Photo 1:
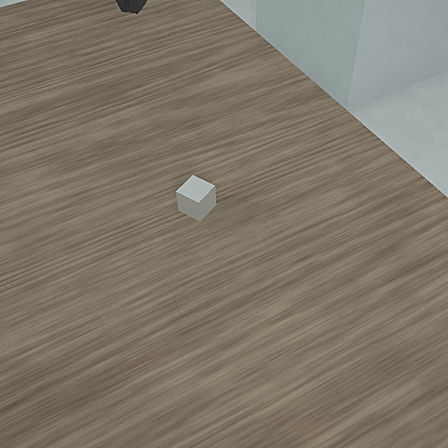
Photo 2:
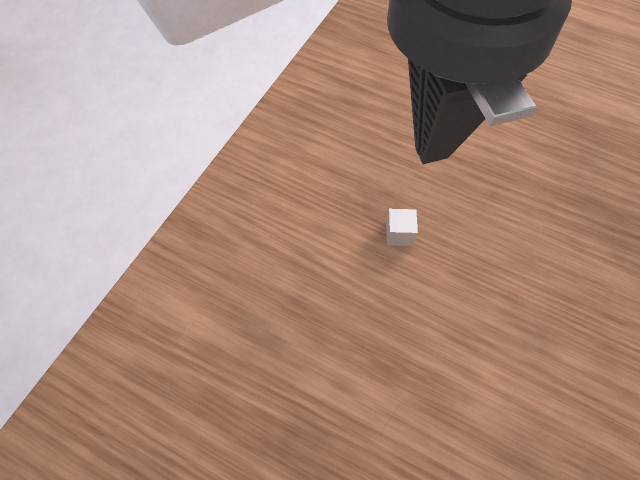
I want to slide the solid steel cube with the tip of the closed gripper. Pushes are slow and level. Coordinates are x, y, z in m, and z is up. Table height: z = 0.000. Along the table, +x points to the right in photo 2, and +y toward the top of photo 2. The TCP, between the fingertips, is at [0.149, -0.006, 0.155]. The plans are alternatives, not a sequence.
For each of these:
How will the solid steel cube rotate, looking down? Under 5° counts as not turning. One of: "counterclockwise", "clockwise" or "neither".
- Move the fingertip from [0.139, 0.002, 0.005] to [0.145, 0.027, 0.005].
clockwise
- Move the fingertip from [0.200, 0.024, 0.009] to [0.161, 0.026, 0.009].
clockwise
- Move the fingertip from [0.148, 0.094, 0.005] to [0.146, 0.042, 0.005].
counterclockwise
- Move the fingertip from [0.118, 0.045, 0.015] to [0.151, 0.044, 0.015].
clockwise
